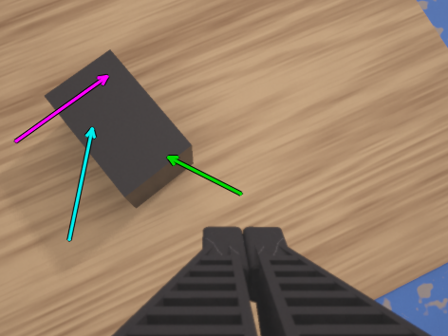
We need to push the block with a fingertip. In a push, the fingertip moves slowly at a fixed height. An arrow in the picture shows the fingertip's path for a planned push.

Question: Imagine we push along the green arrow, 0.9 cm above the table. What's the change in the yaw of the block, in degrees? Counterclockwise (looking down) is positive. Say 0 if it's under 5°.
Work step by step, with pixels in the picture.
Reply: The push goes from (240, 193) to (168, 157).
In the picture, it goes mostly left.
The center of mass is at (123, 131). Projected to the push's height, it's at (126, 136).
The push's line passes through the center of mass.
Pushing left, through the center of mass, slides it with almost no turn.
Answer: 0
